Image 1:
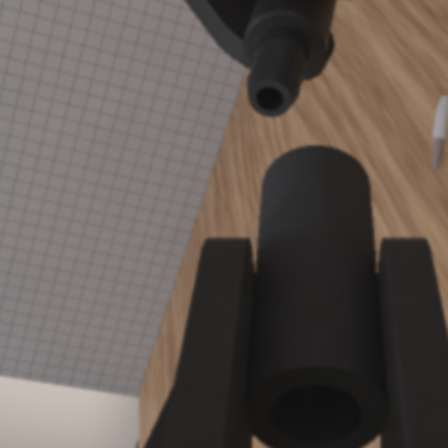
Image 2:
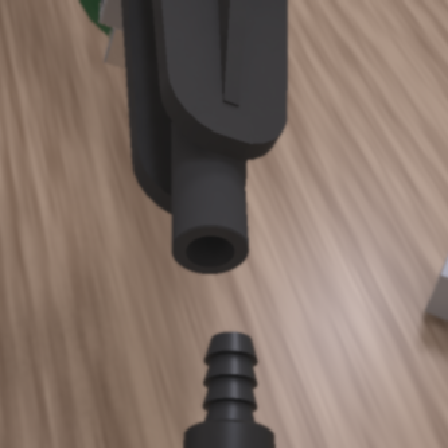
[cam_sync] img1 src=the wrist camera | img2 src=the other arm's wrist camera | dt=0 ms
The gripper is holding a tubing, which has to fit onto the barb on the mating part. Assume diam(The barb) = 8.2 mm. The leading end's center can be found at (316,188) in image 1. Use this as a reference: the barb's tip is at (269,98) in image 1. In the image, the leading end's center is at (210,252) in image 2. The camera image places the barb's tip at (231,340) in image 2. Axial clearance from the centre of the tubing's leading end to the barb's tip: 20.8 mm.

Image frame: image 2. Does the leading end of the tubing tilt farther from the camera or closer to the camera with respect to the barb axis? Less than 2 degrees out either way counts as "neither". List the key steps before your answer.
Leading end at (210,252)
20 mm back along its center line: (208,166)
If it were straight, that would be at (213,158)
The difference has a component of 7.3 px farther from the camera
At about 3.64 px/mm, that's 7.3 / 3.64 = 2.0 mm
Its tail end leans asin(2.0 / 20) = 6° that way, so its leading end points closer to the camera
Answer: closer
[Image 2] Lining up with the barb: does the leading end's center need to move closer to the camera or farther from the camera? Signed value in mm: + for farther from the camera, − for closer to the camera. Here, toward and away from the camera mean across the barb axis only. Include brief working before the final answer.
Image 2: leading end at (210,252), barb at (231,340)
Image 1: leading end at (316,188), barb at (269,98)
Let g be the gap along the axis, d the offset away from image 2's camera, and s the offset to the right in image 2
s ≈ -3.8 mm
In image 2 it looks 15.3 mm out along the axis: 0.91 g - 0.42 d - 0.01 s = 15.3
In image 1 it looks 8.7 mm across the axis (right is positive): 0.99 d - 0.12 s = 8.7
Solving: g = 20.6 mm, d = 8.3 mm
Answer: -8.3
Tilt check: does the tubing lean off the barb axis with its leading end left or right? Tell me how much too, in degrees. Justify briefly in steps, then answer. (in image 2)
Leading end at (210,252)
20 mm back along its center line: (208,166)
If it were straight, that would be at (213,158)
The difference has a component of 5.4 px left
At about 5.36 px/mm, that's 5.4 / 5.36 = 1.0 mm
Its tail end leans asin(1.0 / 20) = 3° that way, so its leading end points right
Answer: 3 degrees right
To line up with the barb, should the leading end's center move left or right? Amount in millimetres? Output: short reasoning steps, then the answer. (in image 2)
Leading end at (210,252), barb at (231,340)
Gap along the axis ≈ 20.8 mm
Pushed straight on, it lands at (206,361)
Its miss has a component of 24.1 px left
Scale that way ≈ 6.31 px/mm
Offset = 24.1 / 6.31 = 3.8 mm
Answer: 3.8 mm right
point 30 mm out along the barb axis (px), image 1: (231,233)
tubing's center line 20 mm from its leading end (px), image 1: (316,301)
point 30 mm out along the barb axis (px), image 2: (234,178)
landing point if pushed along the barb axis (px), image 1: (332,100)
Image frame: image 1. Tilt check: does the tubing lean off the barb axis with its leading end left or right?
left
